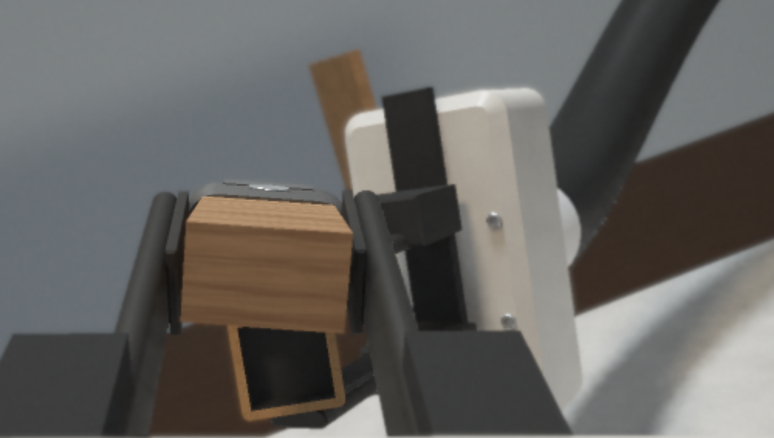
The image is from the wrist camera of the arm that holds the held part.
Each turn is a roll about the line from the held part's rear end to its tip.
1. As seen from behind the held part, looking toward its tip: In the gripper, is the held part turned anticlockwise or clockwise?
clockwise

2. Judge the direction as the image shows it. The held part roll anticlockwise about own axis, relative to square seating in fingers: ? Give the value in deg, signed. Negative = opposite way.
-4

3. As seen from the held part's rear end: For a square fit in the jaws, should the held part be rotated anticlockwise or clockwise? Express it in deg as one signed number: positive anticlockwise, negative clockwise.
4
